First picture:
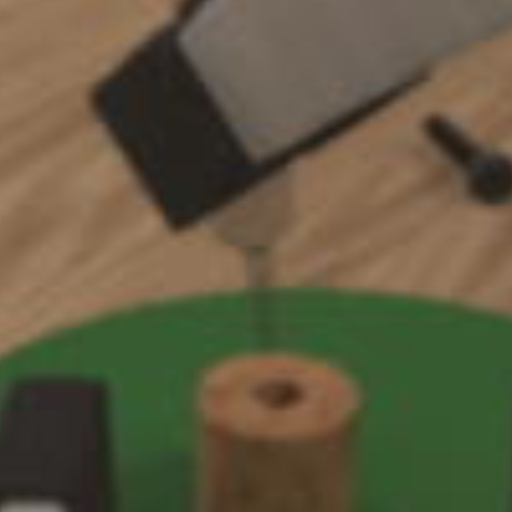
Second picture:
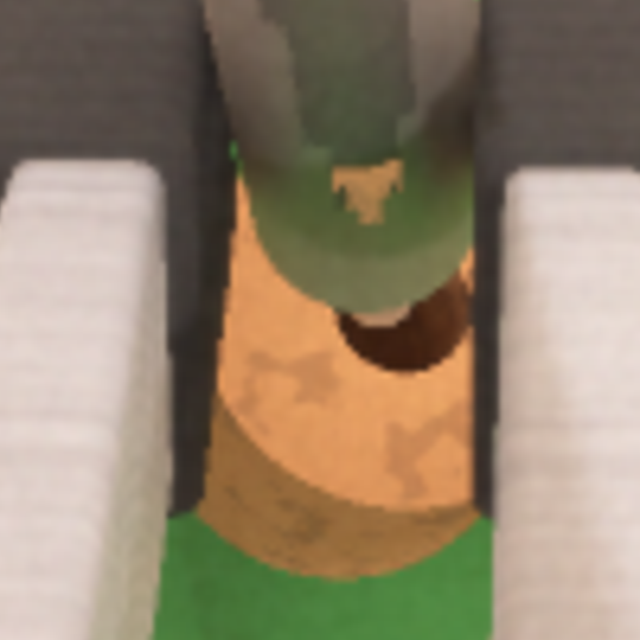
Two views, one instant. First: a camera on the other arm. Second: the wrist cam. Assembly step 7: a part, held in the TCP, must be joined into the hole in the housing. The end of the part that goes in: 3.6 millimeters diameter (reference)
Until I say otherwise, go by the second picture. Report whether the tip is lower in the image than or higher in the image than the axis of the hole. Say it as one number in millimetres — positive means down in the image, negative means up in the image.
1.7
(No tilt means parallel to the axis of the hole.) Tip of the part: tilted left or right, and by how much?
Right by 12°
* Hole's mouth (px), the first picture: (277, 394)
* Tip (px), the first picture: (272, 342)
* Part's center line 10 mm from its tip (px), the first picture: (261, 270)
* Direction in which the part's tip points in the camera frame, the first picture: [0.08, 0.76, 0.65]
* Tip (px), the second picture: (379, 295)
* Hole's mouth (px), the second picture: (402, 305)
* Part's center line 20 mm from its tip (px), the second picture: (364, 175)
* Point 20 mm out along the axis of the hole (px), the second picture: (489, 192)
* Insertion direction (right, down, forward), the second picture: [-0.21, 0.31, 0.93]
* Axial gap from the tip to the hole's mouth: 8.7 mm
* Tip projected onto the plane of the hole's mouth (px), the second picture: (345, 340)
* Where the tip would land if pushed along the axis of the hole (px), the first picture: (271, 408)
